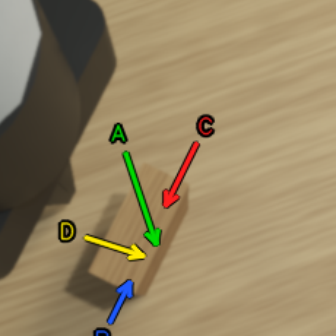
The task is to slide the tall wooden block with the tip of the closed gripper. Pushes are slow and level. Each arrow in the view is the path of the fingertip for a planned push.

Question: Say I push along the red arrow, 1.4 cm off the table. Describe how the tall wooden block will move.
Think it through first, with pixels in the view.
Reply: The push goes from (196, 143) to (166, 204).
In the view, it goes mostly down.
The center of mass is at (144, 236). Projected to the push's height, it's at (147, 241).
The push's line passes through the center of mass.
Pushing down, through the center of mass, slides it with almost no turn.
Answer: It slides along with almost no turn.
